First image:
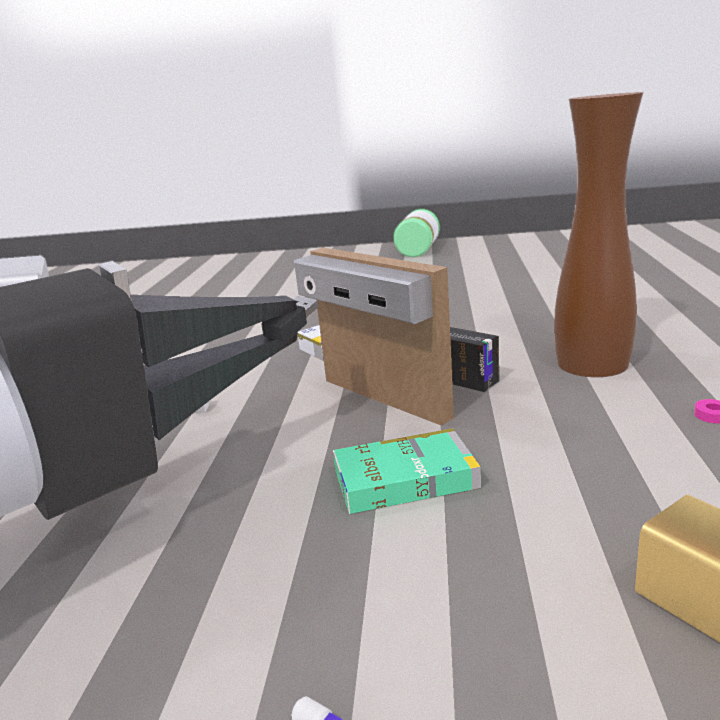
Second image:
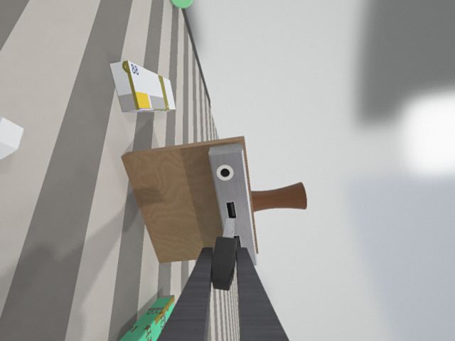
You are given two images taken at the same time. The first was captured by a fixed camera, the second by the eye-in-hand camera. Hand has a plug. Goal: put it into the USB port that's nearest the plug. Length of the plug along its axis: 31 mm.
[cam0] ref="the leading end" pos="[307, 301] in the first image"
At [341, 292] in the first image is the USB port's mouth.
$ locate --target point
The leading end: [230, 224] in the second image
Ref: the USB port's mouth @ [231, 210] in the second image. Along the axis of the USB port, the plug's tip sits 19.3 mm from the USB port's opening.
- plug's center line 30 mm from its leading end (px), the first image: [273, 330]
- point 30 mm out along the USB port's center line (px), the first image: [295, 308]
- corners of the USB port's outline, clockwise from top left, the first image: [333, 286], [349, 289], [349, 299], [334, 295]
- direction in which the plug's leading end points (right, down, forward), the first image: [0.49, -0.52, 0.70]
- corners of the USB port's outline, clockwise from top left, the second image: [226, 202], [233, 201], [236, 218], [228, 219]
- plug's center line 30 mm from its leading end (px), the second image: [221, 281]
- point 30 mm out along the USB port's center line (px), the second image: [230, 243]
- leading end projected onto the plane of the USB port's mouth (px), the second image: [230, 205]
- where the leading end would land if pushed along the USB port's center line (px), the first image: [336, 291]

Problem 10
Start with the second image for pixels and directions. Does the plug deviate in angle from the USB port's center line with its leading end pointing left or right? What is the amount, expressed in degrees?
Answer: right, 7°

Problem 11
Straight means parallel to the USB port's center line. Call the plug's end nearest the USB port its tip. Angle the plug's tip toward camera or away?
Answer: away

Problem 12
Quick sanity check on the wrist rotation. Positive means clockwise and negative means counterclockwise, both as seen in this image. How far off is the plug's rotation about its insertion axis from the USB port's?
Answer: 8°

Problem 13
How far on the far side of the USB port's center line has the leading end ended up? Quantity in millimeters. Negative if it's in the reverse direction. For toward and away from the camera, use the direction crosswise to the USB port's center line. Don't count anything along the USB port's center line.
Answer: -4
